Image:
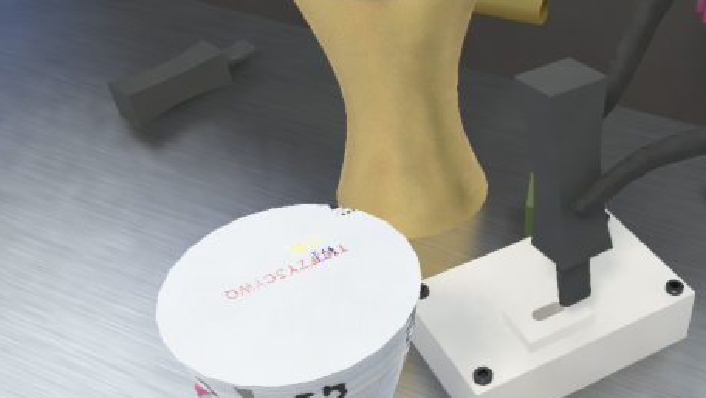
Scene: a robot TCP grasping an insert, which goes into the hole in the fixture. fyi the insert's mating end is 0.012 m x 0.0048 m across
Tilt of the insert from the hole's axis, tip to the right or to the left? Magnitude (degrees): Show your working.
Tip at (575, 298)
50 mm back along its center line: (566, 163)
If it were straight, that would be at (582, 175)
The difference has a component of 17.1 px to the left
At about 3.45 px/mm, that's 17.1 / 3.45 = 5.0 mm
Its back end leans asin(5.0 / 50) = 6° that way, so its tip points to the right
Final answer: Right, 6 degrees
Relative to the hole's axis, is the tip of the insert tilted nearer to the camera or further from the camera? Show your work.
If it were straight, the insert would be seen about 45° from end-on
It's seen about 53° from end-on
Its back end leans 53 - 45 = 8° further from the camera, so its tip points nearer to the camera
Final answer: Nearer
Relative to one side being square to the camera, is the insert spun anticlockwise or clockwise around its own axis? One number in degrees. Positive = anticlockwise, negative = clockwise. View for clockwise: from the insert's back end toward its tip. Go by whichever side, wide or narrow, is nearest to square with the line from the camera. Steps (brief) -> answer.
Across its tip, its midline runs from (561, 305) to (589, 292)
Square to the camera, that would run from (558, 299) to (592, 297)
So it's rolled about 33° anticlockwise
Final answer: 33
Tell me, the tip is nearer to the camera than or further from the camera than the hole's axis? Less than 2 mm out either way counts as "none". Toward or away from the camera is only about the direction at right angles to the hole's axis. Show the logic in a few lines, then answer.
Tip at (575, 298), hole at (548, 311)
Gap along the axis ≈ 13.2 mm
Pushed straight in, it lands at (573, 325)
Its miss has a component of 13.7 px nearer to the camera
Scale that way ≈ 2.09 px/mm
Offset = 13.7 / 2.09 = 6.6 mm
Final answer: Nearer
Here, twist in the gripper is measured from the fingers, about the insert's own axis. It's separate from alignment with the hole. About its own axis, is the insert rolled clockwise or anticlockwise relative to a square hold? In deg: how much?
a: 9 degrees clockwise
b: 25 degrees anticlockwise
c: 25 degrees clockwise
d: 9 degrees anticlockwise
d
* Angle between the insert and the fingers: 55 degrees
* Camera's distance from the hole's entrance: 29.0 cm
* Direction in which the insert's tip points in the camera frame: [0.09, 0.77, 0.63]
